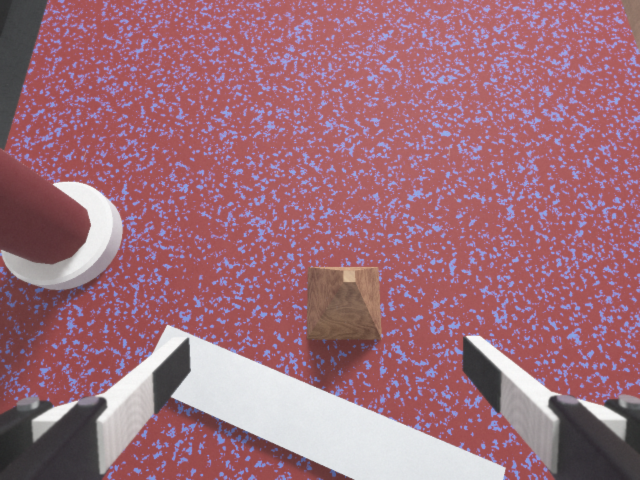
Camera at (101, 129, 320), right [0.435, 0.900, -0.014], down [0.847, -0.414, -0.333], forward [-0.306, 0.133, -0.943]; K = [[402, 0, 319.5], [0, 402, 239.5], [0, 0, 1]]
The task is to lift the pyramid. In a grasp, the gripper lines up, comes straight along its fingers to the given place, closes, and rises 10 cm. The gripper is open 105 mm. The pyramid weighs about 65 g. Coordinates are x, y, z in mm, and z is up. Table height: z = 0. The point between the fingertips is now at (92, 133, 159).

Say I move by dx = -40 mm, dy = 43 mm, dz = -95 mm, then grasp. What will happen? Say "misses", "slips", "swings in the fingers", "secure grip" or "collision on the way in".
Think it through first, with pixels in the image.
Open fingertips: (278, 277) and (439, 276)
Their height above the table: 64 mm
Way in: clear.
The fingers overlap it by 21 mm from their tips.
Width at the pads: 20 mm
Once gripped, the pads press on it about 15° from head-on.
Weight: about 65 g
Center of mass: (344, 296)
The pads can hold that.
Answer: secure grip

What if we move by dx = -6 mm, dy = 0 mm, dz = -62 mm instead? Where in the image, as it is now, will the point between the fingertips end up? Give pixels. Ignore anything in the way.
(321, 351)

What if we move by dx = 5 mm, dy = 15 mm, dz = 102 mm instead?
(435, 293)
